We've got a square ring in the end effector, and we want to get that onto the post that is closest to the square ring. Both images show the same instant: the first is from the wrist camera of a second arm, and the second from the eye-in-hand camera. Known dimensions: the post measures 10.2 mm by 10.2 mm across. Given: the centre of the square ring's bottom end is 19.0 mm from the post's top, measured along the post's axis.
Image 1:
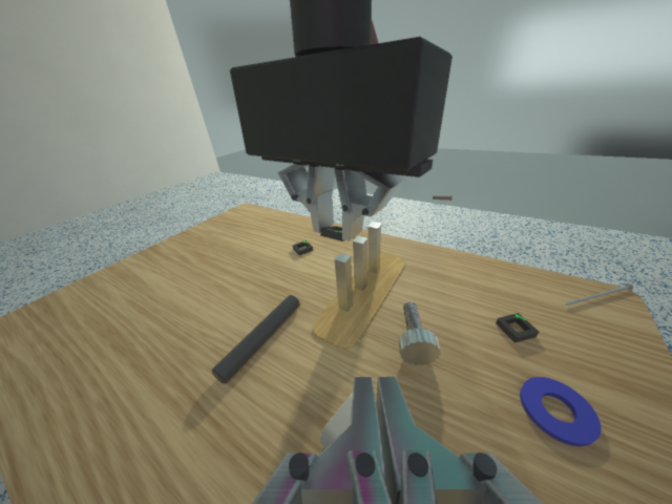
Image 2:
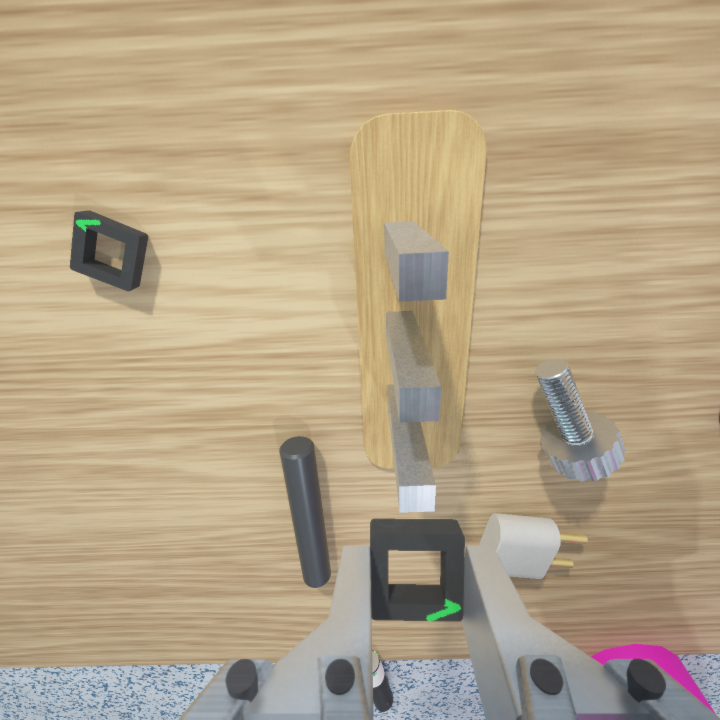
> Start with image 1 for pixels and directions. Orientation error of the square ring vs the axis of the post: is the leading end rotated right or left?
Left
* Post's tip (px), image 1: [342, 257]
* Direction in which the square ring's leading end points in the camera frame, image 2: [0.03, -0.10, 0.99]
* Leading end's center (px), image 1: [338, 237]
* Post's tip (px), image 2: [417, 499]
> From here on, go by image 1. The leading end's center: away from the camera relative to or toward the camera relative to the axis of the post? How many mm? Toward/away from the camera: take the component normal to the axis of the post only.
2.1 mm away
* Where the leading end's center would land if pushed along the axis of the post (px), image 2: [405, 498]
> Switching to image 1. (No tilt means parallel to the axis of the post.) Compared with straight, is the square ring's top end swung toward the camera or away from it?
The top end is swung away from the camera.
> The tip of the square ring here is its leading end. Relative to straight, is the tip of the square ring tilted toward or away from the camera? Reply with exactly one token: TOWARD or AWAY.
TOWARD
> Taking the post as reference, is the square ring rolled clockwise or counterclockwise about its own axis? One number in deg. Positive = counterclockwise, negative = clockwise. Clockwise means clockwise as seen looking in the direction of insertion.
-2
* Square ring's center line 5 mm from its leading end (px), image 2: [416, 573]
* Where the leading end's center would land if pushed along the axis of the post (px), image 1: [339, 256]
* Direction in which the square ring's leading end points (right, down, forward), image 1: [-0.11, 0.96, 0.27]
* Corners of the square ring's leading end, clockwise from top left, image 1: [319, 235], [334, 232], [355, 238], [342, 241]
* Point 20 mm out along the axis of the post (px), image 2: [428, 563]
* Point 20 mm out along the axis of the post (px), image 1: [341, 237]
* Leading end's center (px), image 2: [413, 559]
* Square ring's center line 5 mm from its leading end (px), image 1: [338, 230]
